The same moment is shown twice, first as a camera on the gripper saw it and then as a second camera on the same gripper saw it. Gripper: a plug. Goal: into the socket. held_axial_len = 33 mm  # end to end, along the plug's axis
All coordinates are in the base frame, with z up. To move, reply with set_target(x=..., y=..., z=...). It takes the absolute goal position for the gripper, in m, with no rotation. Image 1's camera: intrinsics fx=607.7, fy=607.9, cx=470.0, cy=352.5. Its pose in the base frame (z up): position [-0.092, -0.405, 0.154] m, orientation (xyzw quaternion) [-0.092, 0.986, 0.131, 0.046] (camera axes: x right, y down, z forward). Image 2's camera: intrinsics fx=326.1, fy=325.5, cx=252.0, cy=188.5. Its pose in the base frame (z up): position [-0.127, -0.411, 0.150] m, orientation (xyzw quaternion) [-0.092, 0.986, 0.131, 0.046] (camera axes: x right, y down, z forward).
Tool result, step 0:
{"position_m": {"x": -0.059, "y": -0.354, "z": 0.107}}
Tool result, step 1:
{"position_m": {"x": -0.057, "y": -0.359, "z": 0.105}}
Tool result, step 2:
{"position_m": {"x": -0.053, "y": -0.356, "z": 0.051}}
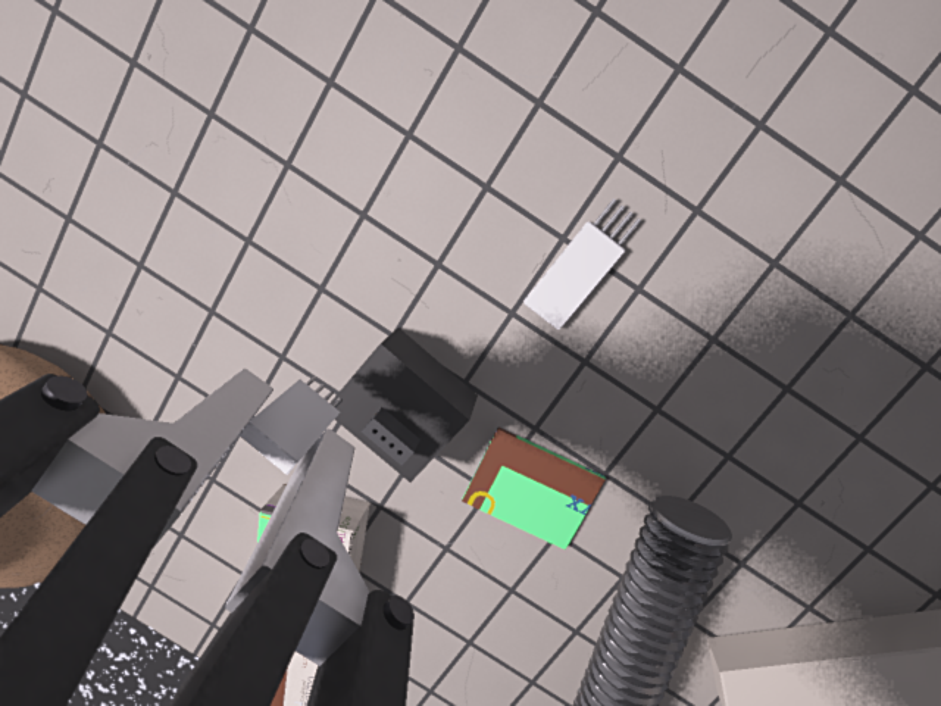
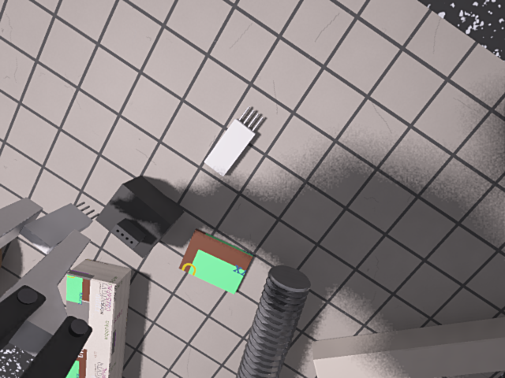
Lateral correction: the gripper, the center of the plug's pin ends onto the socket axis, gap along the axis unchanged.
set_target(x=-0.068, y=-0.346, z=0.051)
